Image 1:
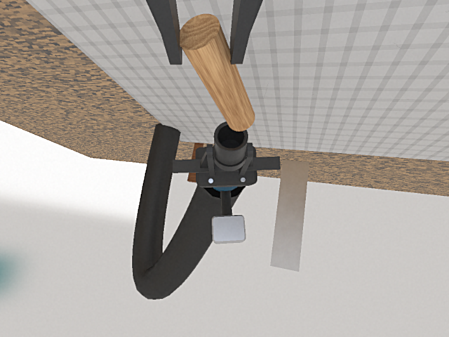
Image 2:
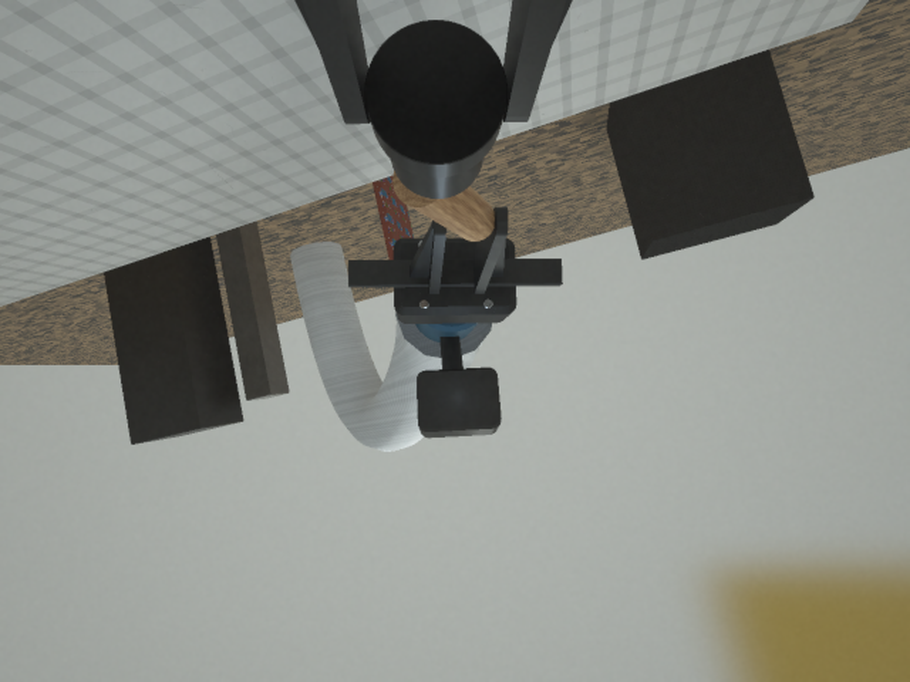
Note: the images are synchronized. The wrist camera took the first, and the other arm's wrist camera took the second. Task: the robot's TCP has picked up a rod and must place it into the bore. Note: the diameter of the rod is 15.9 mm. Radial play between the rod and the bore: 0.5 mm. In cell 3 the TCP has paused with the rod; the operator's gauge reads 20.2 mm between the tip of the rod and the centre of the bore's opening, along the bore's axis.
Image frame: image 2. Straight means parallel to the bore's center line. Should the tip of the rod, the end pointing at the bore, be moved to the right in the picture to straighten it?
Yes

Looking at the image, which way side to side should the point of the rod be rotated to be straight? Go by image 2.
Right
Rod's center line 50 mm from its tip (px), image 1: [209, 54]
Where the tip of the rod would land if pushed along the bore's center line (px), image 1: [238, 135]
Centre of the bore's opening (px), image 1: [231, 135]
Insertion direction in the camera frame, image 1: [0.01, 0.36, 0.93]
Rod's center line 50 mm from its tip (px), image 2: [468, 215]
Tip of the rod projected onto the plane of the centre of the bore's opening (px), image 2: [416, 153]
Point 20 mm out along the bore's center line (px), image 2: [437, 176]
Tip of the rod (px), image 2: [419, 178]
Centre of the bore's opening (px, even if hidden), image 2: [437, 152]
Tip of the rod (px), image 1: [241, 118]

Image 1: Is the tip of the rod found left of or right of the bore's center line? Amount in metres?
Right, 0.0049 m

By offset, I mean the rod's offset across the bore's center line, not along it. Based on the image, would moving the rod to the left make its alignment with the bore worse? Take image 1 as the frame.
No
